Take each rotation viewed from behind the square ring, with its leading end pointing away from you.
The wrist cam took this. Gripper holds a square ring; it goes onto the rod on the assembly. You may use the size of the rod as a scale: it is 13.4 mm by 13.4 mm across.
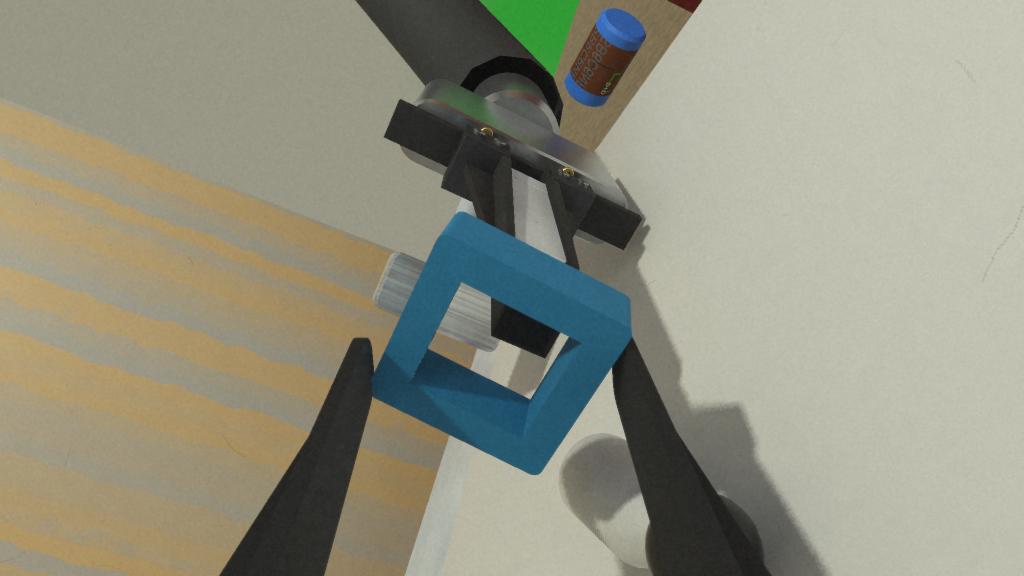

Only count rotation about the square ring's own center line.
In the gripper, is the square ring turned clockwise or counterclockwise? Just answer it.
clockwise
